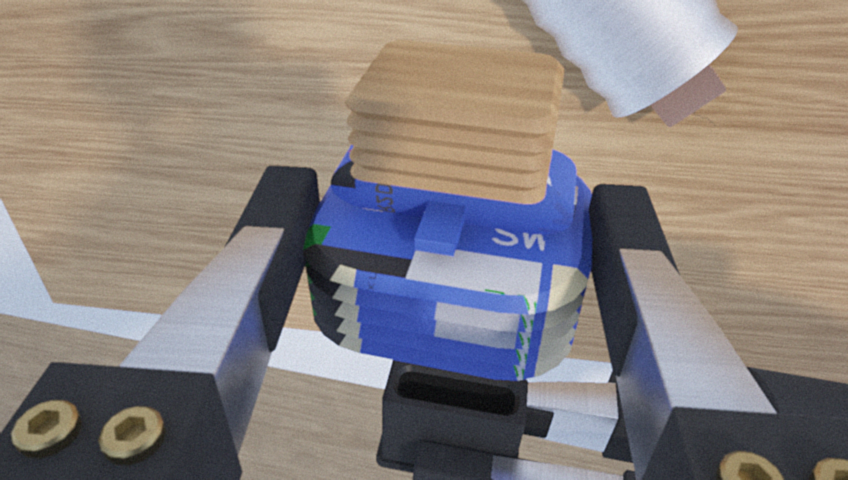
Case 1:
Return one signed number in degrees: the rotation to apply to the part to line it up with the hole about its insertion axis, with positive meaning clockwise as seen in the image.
-3
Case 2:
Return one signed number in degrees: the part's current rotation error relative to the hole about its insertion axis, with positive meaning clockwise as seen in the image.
3
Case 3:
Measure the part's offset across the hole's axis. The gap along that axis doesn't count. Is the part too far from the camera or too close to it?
Too close to the camera, by 4 mm.
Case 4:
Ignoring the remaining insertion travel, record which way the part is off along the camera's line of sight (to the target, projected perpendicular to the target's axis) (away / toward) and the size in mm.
Toward, 4 mm
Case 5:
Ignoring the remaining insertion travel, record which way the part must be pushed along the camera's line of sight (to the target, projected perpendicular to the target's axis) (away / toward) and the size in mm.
Away, 4 mm
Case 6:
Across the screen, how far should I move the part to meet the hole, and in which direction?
3 mm to the right
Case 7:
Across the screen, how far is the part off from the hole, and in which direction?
3 mm to the left
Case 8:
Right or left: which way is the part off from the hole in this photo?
It's off to the left.
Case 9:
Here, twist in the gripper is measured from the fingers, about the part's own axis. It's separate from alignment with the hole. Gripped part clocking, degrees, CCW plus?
-9°
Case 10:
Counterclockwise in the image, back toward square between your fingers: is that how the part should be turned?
Yes
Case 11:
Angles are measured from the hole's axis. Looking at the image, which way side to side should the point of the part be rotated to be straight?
Left
